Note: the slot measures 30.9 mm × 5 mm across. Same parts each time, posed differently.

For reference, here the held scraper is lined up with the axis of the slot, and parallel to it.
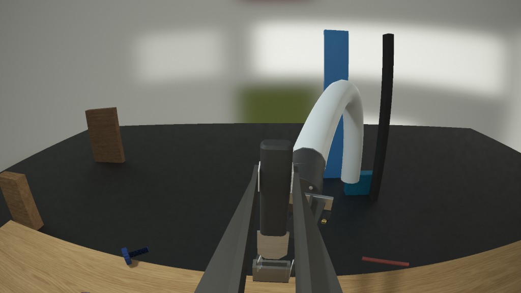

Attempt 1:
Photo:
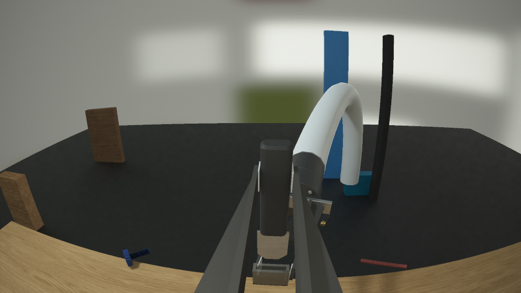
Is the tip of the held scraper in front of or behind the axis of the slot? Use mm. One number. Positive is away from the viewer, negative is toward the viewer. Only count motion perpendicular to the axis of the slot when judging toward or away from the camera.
-1.4
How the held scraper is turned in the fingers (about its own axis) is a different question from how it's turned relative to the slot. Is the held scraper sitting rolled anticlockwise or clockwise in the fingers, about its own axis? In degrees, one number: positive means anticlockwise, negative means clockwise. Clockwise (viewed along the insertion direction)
0
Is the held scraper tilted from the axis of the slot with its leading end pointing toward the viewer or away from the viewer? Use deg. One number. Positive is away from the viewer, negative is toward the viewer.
0
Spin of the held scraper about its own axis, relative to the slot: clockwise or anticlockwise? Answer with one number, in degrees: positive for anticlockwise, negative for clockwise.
0
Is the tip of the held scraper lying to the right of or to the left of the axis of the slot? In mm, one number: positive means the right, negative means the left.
0.1
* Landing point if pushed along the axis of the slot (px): x=271, y=269

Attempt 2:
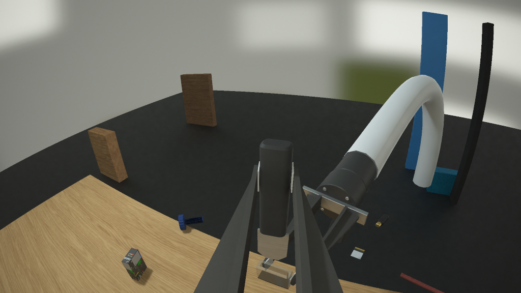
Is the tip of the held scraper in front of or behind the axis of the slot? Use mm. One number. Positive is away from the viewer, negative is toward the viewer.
-2.0
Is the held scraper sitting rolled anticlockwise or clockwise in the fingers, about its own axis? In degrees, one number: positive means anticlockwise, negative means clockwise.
-11
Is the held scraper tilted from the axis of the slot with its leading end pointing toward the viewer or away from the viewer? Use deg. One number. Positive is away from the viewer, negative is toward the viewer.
-6
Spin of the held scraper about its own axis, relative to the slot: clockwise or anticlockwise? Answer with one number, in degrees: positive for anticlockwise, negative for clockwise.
11
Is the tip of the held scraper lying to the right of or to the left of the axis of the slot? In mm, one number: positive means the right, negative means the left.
-1.1
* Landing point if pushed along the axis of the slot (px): x=272, y=270

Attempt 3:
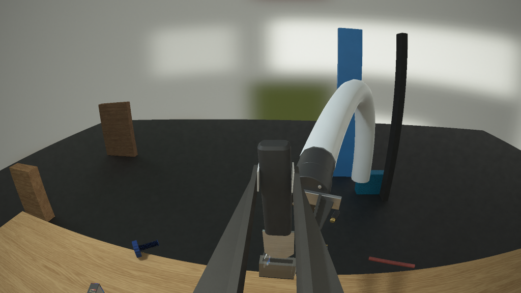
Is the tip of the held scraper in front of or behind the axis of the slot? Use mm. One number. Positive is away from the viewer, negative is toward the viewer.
-5.4
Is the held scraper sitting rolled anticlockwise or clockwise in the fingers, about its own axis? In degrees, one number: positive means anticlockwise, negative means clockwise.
-5
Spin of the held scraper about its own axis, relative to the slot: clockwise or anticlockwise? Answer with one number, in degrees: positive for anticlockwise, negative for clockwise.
-1
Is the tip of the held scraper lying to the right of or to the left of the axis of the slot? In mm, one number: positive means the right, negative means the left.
1.2
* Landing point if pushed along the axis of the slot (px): x=278, y=264

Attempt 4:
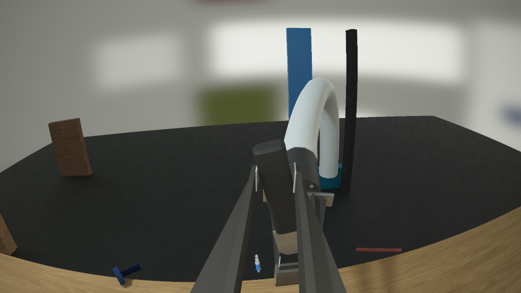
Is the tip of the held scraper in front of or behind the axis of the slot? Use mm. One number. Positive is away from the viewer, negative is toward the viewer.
7.5
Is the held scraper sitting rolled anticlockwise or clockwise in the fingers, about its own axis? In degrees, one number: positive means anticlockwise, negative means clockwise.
8
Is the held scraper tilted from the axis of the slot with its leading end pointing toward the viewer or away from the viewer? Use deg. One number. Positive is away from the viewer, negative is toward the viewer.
6
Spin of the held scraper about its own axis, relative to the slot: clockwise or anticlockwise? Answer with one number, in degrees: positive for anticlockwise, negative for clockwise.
-2
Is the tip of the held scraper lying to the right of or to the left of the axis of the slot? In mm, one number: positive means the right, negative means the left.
-2.3
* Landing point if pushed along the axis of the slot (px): x=293, y=260

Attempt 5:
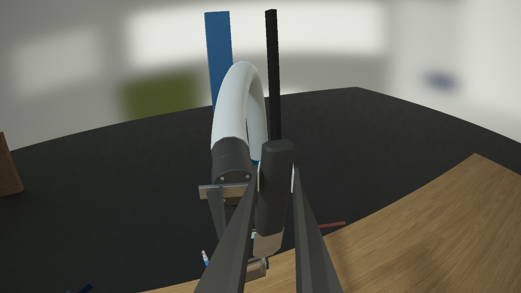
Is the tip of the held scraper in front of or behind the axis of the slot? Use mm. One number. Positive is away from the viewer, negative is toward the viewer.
7.3
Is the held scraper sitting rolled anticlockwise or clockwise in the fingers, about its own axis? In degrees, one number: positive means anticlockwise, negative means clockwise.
27
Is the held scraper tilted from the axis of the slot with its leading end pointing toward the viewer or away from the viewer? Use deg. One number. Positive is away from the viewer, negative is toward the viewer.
-2
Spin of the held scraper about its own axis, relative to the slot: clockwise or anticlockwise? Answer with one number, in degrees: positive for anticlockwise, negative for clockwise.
0
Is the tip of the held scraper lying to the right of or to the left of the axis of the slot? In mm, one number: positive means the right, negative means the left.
18.4
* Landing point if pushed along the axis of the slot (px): x=266, y=259

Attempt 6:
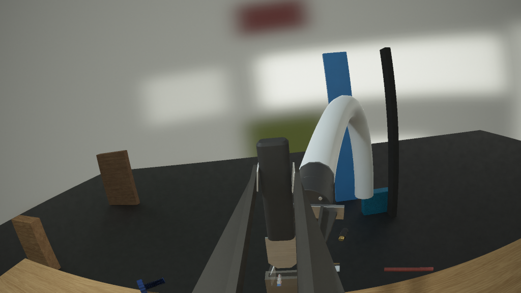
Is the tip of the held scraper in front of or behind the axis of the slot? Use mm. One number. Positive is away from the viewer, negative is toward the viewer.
-0.1
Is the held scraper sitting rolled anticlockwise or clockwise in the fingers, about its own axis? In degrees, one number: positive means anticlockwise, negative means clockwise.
0
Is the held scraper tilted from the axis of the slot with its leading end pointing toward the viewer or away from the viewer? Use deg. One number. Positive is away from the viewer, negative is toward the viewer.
0
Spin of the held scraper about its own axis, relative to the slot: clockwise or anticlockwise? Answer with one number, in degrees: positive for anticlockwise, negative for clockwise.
0
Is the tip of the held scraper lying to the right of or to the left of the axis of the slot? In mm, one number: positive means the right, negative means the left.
0.1
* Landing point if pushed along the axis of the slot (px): x=284, y=274

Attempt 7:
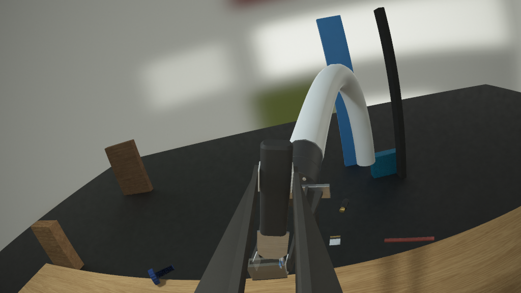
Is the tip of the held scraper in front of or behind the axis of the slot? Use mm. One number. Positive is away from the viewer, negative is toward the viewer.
-4.2
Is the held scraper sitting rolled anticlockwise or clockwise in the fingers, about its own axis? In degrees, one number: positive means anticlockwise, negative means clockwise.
0
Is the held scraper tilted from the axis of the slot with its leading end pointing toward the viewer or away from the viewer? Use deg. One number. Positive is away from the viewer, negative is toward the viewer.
4
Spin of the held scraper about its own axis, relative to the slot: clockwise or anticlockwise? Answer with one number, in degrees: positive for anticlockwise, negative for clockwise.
0
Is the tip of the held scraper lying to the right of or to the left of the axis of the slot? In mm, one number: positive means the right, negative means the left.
7.5
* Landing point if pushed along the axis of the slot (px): x=273, y=261
